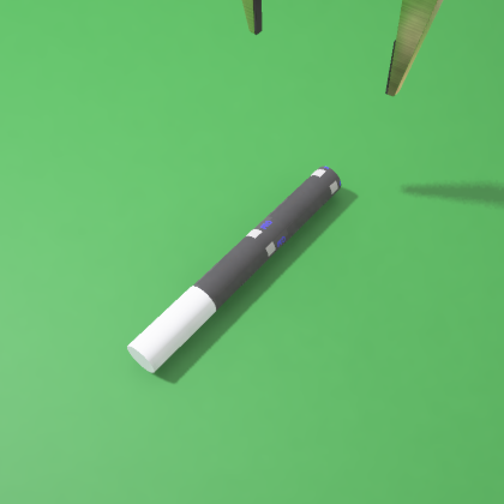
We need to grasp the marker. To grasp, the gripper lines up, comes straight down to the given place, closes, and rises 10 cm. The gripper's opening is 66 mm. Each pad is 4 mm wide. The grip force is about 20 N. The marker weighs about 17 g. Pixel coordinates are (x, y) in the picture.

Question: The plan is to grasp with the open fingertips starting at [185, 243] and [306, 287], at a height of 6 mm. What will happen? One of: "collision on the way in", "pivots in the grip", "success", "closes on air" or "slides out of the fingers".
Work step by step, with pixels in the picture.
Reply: Way in: clear.
The fingers overlap it by 10 mm from their tips.
Width at the pads: 16 mm
Once gripped, the pads press on it about 15° from head-on.
Weight: about 17 g
Center of mass: [244, 259], 1 mm horizontally from the middle of where it's gripped
The pads can hold that.
Answer: success
